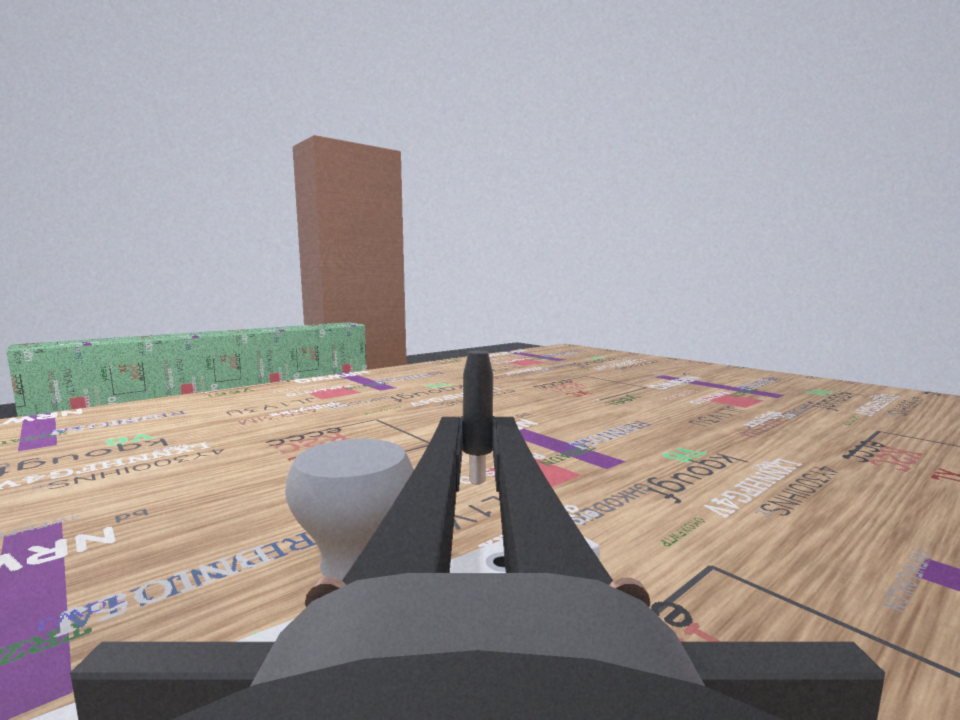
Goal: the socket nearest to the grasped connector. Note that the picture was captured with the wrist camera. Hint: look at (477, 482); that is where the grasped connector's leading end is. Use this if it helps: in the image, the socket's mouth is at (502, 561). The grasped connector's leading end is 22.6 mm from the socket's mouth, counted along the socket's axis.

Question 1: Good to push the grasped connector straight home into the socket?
Not yet. Shift the grasped connector 8.3 mm right and 9.0 mm towards the camera. Then push it straight in.
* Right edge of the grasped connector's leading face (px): (483, 482)
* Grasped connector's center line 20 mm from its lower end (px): (477, 423)
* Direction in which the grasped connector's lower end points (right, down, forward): [-0.01, 0.98, 0.18]
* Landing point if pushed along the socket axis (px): (477, 546)
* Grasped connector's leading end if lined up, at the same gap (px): (503, 494)
